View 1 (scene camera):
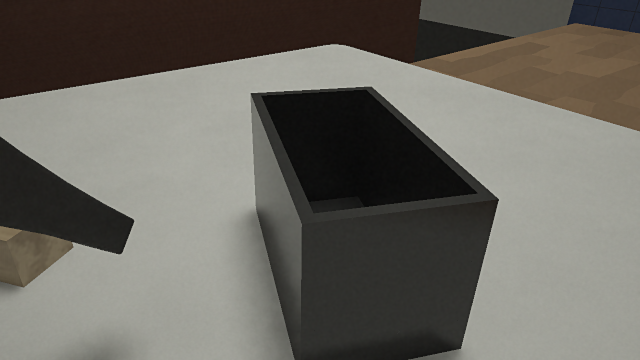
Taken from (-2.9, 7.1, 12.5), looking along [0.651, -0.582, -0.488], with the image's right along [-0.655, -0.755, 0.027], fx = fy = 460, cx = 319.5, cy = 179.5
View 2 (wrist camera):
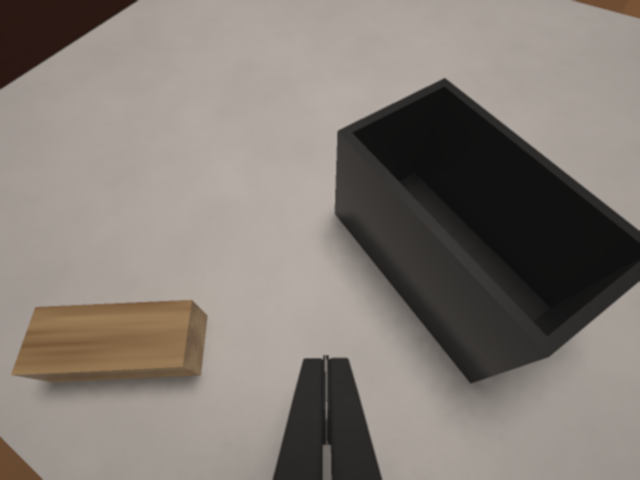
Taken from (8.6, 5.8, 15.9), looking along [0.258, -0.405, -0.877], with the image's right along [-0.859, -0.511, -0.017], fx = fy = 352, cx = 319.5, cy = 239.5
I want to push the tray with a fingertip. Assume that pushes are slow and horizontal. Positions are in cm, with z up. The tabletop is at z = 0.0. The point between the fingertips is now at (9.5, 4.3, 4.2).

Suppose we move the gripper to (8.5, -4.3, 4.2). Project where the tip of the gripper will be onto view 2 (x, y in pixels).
(453, 192)

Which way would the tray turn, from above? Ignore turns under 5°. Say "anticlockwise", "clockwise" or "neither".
clockwise

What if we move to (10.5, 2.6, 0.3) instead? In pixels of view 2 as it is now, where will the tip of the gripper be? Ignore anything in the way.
(326, 337)

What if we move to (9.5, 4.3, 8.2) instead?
(328, 342)

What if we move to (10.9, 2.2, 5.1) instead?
(322, 285)

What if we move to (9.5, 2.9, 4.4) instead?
(347, 329)
